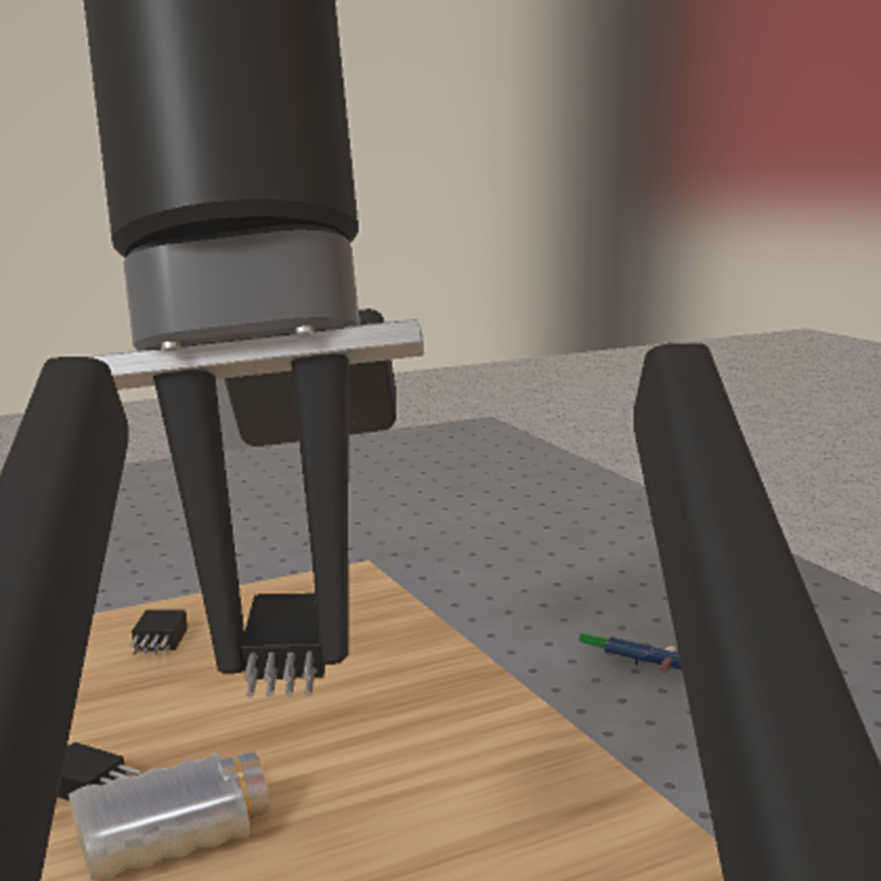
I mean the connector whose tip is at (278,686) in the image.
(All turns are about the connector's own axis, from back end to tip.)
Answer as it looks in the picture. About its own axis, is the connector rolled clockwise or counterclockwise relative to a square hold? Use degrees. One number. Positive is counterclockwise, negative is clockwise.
-5
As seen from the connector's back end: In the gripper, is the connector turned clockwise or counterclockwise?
Counterclockwise
